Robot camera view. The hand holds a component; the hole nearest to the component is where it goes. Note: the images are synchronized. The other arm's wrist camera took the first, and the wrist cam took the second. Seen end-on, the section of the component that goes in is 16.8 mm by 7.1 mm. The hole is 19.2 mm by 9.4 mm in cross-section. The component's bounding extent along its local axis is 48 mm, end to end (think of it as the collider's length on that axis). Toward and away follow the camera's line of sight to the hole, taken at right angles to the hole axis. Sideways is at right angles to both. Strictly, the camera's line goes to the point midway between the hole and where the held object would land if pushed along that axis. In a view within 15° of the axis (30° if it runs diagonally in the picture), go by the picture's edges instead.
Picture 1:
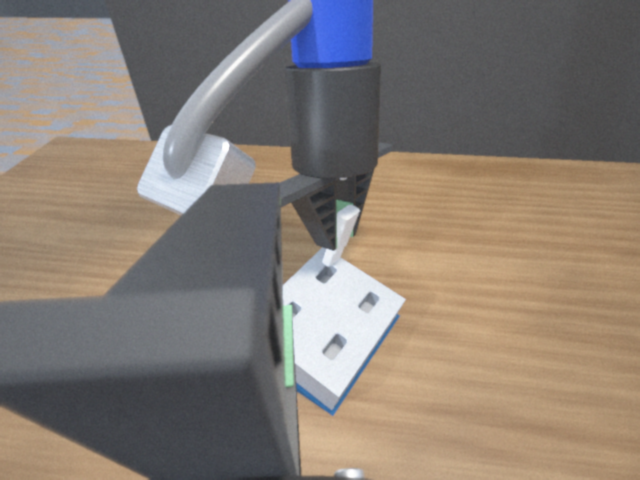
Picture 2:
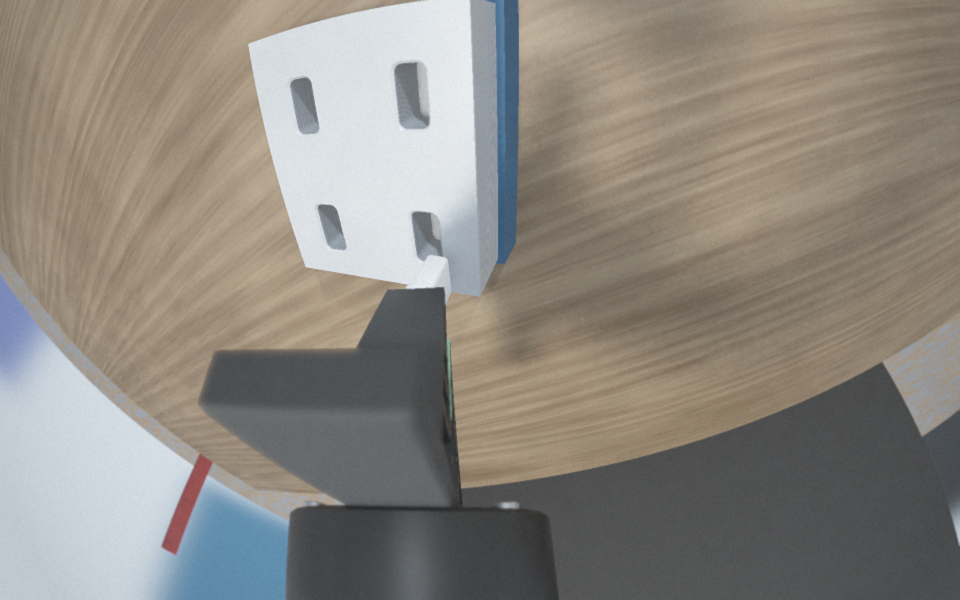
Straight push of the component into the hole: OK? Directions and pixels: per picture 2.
Not yet. Swing the component's tail end 4.4° to the left and 6.9° nearer to the camera, pivoting on its tip. Twist it 2.6° anticlockwise, as seen from its tail end. Shift the component 10 mm to the left and 8 mm nearer to the camera. Then guide it straight in.

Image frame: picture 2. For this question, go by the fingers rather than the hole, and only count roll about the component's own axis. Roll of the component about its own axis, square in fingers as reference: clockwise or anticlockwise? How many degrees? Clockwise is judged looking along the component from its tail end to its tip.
Anticlockwise, 1.8°

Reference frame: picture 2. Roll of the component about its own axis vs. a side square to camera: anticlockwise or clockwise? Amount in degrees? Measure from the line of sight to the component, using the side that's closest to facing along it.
Anticlockwise, 24.3°

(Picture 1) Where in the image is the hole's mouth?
(326, 273)

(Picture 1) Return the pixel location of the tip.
(331, 260)

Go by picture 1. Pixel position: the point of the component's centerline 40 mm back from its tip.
(345, 220)

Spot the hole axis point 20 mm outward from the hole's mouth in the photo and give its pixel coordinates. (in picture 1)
(331, 256)

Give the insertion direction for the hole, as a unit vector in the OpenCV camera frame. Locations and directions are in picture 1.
[-0.15, 0.67, 0.73]

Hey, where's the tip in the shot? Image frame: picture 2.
(440, 273)

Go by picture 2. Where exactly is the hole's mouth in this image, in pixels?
(426, 239)

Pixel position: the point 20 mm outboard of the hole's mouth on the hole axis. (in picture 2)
(398, 276)

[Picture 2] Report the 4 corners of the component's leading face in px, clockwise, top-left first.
(427, 254), (447, 257), (451, 291), (433, 288)

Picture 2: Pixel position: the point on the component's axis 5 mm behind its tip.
(434, 284)

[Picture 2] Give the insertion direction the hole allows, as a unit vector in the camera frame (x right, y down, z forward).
[0.29, -0.63, 0.72]

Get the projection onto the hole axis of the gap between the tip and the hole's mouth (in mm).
1 mm

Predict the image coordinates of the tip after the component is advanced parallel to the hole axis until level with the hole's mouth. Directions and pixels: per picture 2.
(441, 271)

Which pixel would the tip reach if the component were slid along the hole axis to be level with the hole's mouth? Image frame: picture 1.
(330, 261)

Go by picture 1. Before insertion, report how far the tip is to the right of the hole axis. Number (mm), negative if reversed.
1

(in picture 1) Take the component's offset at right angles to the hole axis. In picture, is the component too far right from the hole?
Yes
